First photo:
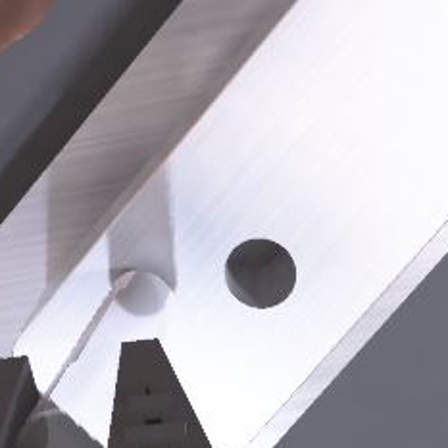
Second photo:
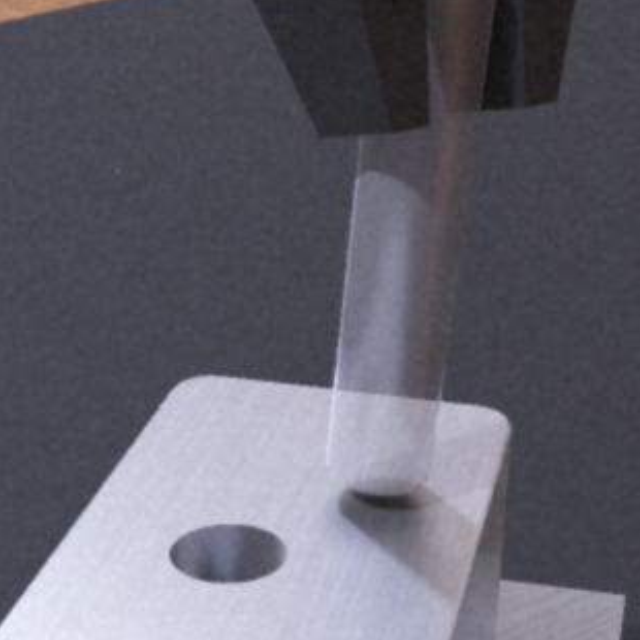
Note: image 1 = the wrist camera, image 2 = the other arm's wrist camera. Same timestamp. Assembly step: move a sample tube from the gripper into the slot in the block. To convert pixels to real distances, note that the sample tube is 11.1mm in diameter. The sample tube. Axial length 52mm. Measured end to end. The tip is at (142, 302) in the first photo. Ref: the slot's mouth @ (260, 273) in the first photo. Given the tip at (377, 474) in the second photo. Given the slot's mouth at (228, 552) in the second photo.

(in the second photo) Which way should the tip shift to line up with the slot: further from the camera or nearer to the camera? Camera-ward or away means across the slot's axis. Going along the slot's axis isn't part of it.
Nearer
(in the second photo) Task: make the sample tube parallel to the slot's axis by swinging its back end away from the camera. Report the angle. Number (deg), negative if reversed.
-3
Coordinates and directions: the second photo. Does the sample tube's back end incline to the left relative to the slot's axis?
No
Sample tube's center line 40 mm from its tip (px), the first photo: (88, 411)
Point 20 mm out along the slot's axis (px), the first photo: (269, 315)
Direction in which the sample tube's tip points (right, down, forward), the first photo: [0.24, -0.04, 0.97]
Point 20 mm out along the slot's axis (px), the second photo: (225, 366)
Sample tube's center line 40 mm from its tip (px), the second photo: (423, 94)
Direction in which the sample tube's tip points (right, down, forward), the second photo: [-0.13, 0.89, 0.44]
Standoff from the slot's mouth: 2.2 mm
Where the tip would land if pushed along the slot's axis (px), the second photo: (377, 492)
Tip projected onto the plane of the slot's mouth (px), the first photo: (143, 297)
